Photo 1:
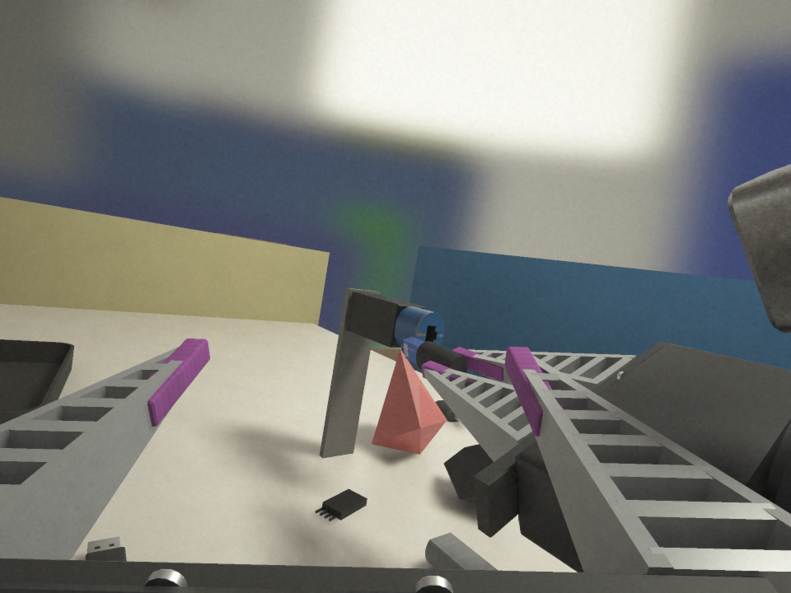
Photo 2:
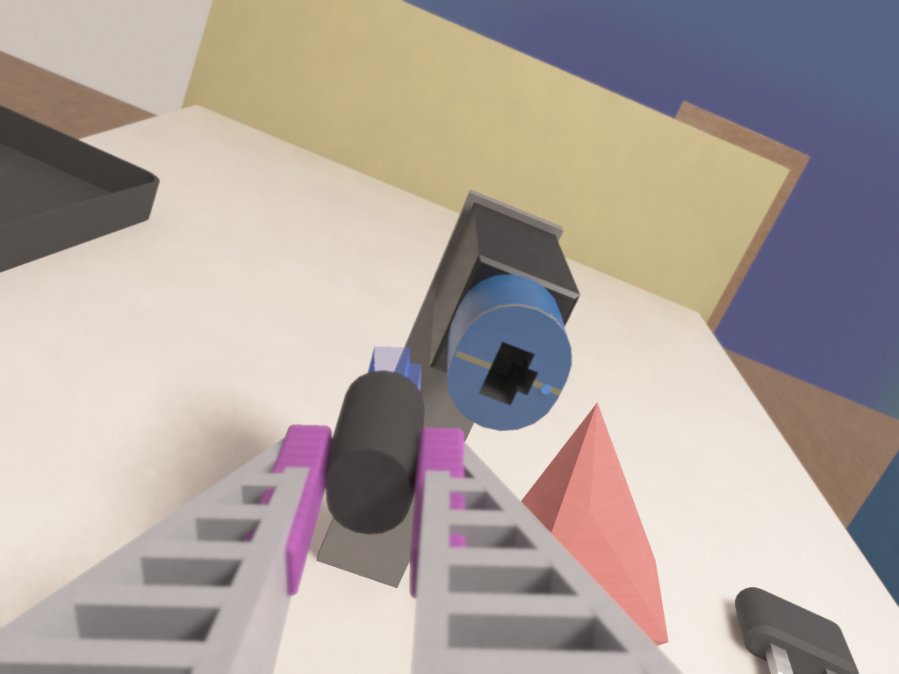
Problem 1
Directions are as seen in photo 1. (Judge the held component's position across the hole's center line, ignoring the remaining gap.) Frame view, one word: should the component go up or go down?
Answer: up
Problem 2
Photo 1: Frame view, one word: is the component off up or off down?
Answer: down
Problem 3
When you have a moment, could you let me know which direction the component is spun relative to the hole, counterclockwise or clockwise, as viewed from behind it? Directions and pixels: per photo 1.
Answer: Counterclockwise
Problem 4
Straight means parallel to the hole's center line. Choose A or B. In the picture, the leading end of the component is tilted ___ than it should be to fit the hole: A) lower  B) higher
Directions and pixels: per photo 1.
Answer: B
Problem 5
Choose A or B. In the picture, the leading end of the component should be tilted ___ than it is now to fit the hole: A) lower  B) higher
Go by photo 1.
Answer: A
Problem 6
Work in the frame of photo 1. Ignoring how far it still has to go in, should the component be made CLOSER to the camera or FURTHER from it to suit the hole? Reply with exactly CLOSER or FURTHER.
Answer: FURTHER
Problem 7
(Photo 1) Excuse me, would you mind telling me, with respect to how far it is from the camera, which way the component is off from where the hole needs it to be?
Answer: Too near the camera
